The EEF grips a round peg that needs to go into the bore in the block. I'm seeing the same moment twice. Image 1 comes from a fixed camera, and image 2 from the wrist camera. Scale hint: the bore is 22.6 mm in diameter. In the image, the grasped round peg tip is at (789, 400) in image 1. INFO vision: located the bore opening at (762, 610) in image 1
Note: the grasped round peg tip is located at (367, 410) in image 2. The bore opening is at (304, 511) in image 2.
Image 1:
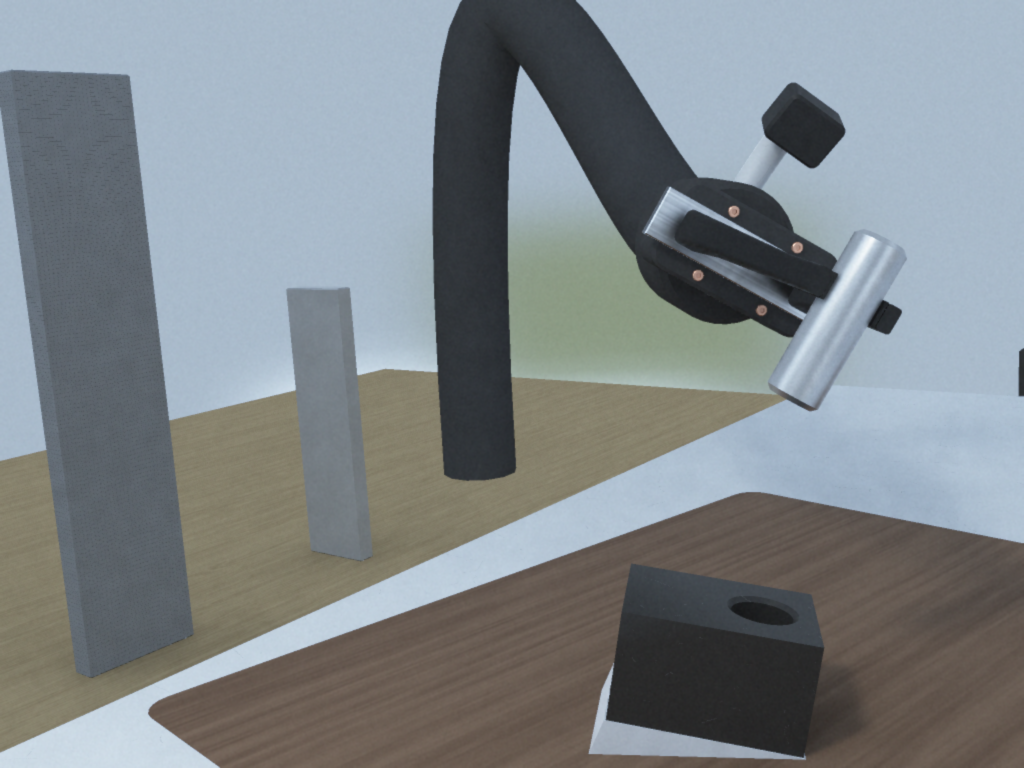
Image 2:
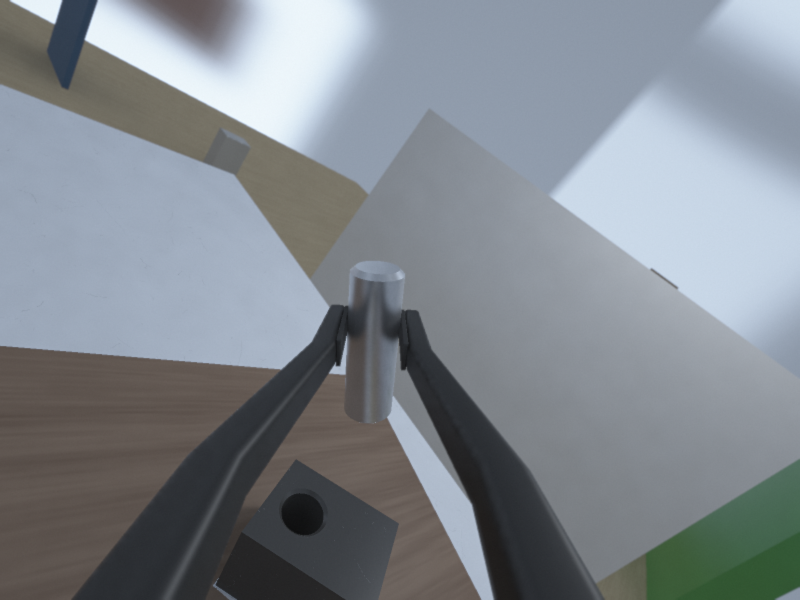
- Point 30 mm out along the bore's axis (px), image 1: (776, 531)
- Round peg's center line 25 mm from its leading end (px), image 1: (825, 338)
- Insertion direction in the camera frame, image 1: [-0.12, 0.97, 0.20]
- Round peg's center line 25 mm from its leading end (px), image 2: (371, 360)
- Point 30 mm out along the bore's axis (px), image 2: (326, 471)
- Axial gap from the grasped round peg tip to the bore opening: 76.7 mm
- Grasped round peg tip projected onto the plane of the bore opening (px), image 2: (302, 524)
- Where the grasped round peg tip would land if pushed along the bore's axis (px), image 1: (755, 601)
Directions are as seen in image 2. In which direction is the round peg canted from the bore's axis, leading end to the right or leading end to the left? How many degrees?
21 degrees right
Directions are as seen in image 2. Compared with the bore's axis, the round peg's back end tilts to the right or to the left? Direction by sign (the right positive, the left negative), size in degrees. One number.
-21
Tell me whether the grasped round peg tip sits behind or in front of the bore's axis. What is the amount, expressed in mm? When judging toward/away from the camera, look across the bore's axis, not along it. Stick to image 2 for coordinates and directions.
7.0 mm in front
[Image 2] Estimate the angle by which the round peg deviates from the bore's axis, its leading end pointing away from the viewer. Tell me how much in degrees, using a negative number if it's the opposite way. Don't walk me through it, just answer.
6
